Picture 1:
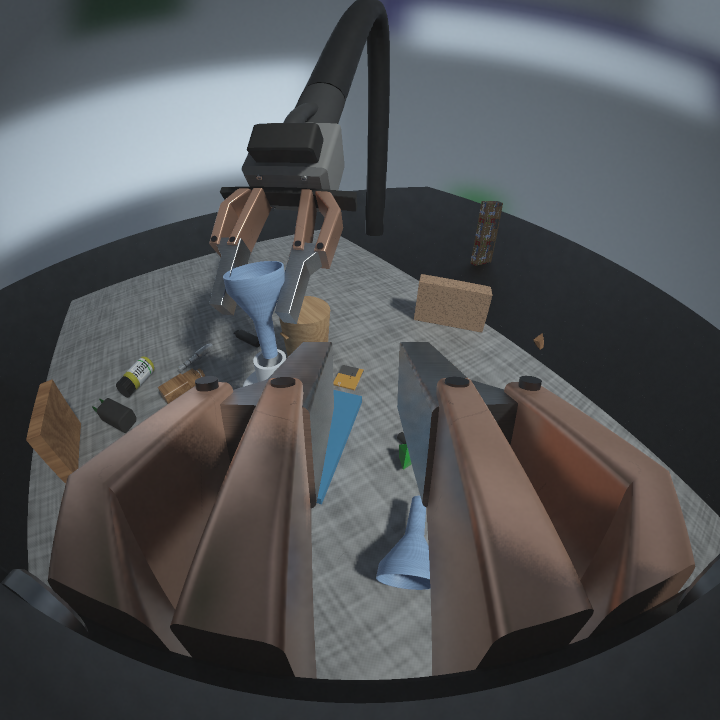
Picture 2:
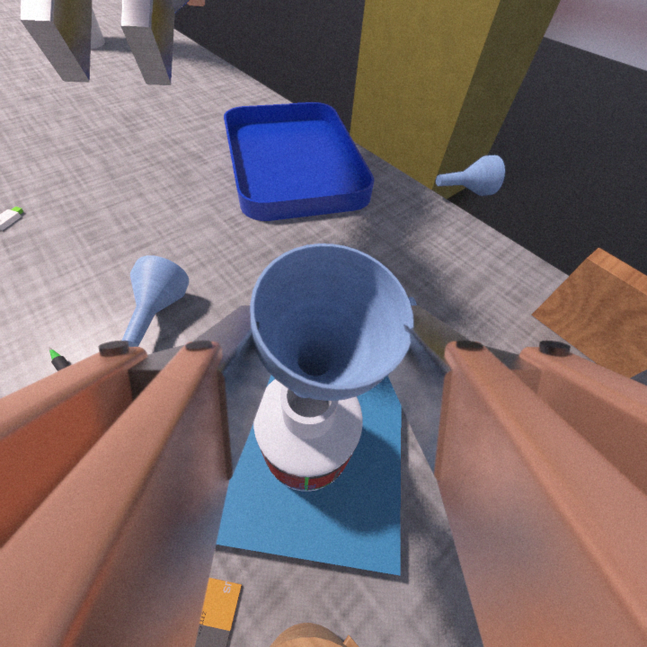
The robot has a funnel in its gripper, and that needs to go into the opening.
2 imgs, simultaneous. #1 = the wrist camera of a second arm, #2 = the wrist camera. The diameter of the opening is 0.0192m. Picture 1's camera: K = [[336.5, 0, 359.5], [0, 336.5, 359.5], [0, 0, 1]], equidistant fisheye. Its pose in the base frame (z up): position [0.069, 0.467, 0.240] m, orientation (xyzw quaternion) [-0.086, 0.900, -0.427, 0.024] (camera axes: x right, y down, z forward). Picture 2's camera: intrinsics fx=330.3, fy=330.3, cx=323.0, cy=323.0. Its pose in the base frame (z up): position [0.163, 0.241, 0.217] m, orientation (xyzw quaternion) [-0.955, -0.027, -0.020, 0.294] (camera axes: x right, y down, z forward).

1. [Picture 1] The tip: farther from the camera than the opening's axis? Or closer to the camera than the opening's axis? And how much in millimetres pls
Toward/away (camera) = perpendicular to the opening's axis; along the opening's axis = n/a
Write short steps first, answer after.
Picture 1: tip at (270,354), opening at (269,358)
Picture 2: tip at (304,385), opening at (309,394)
Let g be the gap along the axis, d the offset away from picture 1's camera, and s the offset to the right in picture 1
s ≈ 1.2 mm
In picture 1 it looks 2.5 mm out along the axis: 0.79 g + 0.62 d = 2.5
In picture 2 it looks 3.9 mm out along the axis: 0.37 g - 0.82 d - 0.43 s = 3.9
Solving: g = 5.5 mm, d = -2.9 mm
Answer: 2.9 mm closer

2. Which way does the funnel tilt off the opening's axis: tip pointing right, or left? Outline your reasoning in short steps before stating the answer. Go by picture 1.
Tip at (270,354)
50 mm back along its center line: (256,289)
If it were straight, that would be at (261,293)
The difference has a component of 3.7 px left
At about 1.54 px/mm, that's 3.7 / 1.54 = 2.4 mm
Its rear end leans asin(2.4 / 50) = 3° that way, so its tip points right
Answer: right

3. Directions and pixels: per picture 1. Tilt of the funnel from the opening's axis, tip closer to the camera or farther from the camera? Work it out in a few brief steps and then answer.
If it were straight, the funnel would be seen about 52° from end-on
It's seen about 61° from end-on
Its rear end leans 61 - 52 = 9° farther from the camera, so its tip points closer to the camera
Answer: closer

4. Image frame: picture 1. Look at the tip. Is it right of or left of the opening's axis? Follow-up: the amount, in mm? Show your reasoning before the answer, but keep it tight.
Tip at (270,354), opening at (269,358)
Gap along the axis ≈ 5.4 mm
Pushed straight in, it lands at (271,360)
Its miss has a component of 1.6 px right
Scale that way ≈ 1.36 px/mm
Offset = 1.6 / 1.36 = 1.2 mm
Answer: 1.2 mm right
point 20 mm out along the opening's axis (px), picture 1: (265,336)
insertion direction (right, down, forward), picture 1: [-0.03, 0.77, 0.63]
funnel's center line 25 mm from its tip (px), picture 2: (312,363)
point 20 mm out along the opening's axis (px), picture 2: (310,374)
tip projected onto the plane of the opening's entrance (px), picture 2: (304,390)

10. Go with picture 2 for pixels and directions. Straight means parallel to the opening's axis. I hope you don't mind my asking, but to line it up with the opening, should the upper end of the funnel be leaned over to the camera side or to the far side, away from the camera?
Far side

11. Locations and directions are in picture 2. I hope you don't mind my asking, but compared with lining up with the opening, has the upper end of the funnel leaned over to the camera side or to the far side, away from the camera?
Camera side
